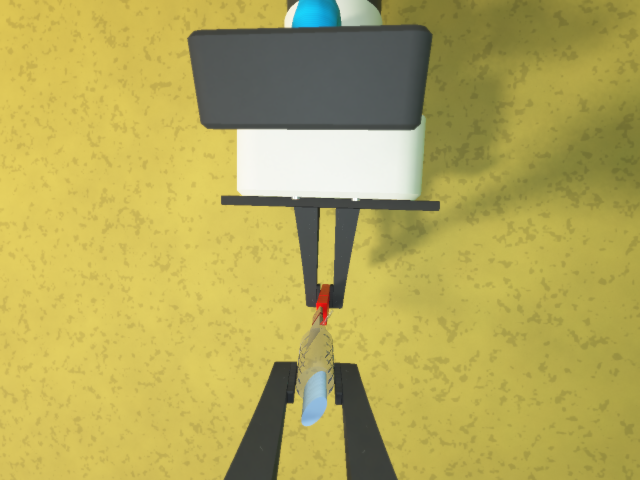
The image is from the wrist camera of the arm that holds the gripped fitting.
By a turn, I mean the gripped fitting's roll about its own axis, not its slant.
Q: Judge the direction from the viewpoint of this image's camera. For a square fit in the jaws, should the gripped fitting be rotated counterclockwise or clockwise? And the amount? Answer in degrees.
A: 31 degrees counterclockwise

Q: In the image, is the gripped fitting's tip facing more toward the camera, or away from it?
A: away

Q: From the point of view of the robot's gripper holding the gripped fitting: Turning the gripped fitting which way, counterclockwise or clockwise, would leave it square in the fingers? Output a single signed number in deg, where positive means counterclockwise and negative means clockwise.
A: 31

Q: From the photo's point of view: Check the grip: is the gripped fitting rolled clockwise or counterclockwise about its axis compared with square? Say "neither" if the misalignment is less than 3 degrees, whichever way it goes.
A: clockwise
